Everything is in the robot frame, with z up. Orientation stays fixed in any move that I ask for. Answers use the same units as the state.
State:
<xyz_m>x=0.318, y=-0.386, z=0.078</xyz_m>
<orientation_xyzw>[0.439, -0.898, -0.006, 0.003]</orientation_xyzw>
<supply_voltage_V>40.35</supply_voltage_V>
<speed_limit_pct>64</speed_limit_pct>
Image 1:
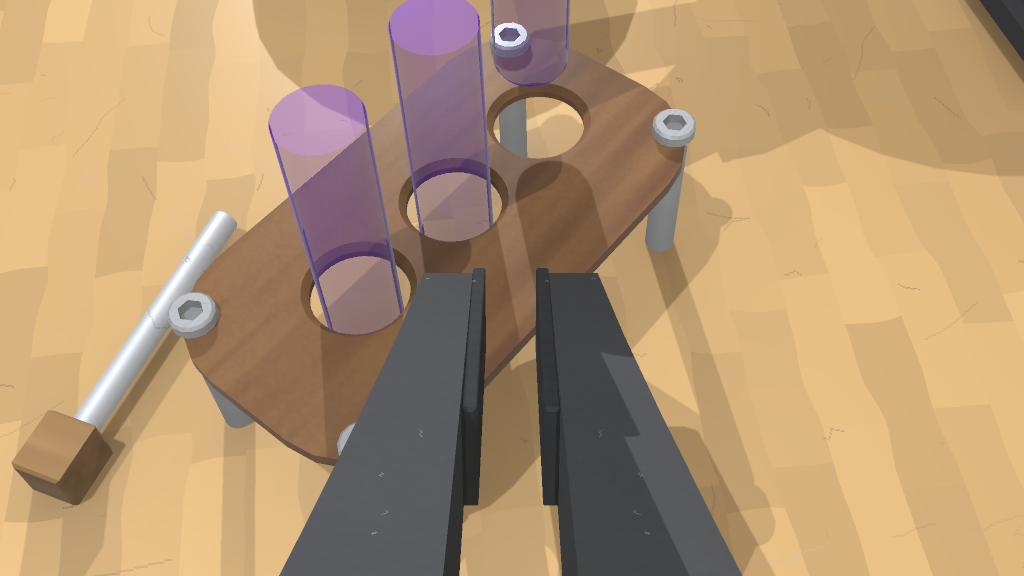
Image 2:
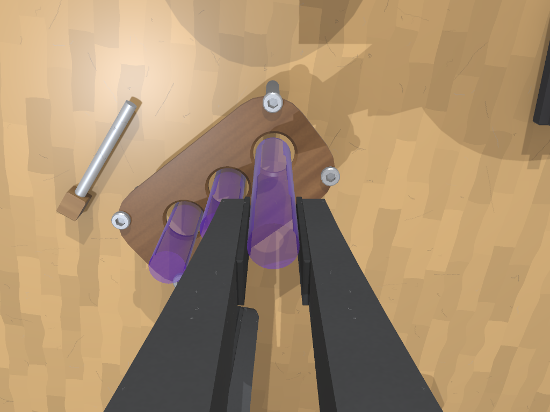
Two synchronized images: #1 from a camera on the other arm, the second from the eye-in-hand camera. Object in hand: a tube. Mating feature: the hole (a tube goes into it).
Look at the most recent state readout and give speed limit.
64%
